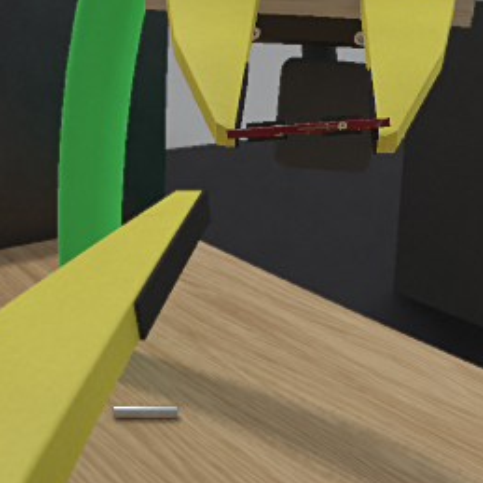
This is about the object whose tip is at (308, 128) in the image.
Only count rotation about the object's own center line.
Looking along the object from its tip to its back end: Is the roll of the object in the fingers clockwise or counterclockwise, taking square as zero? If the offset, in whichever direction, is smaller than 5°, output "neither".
counterclockwise

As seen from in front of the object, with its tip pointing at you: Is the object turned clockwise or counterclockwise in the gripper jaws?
counterclockwise

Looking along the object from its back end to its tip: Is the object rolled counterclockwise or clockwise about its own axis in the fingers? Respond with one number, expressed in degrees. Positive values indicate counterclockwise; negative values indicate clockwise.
-7

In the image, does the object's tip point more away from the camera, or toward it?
toward
